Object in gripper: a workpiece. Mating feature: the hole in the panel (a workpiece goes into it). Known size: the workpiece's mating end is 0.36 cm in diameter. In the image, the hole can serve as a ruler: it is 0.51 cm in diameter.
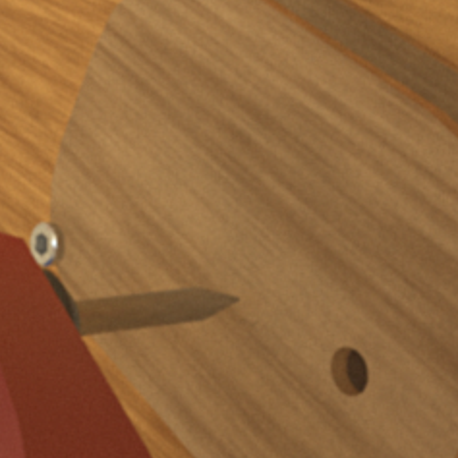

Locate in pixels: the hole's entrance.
(349, 371)
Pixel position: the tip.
(237, 299)
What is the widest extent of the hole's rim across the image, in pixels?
51 px
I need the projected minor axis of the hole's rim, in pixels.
36 px
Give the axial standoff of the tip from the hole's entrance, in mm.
8 mm
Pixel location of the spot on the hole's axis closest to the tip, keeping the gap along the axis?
(293, 377)
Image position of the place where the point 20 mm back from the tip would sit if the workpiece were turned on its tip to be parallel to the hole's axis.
(92, 308)
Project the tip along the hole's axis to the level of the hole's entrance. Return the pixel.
(292, 295)
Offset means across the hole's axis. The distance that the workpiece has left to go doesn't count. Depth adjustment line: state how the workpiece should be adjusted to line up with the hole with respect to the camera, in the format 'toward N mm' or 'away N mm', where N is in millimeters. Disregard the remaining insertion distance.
toward 6 mm
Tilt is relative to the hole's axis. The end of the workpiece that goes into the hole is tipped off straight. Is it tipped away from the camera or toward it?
toward
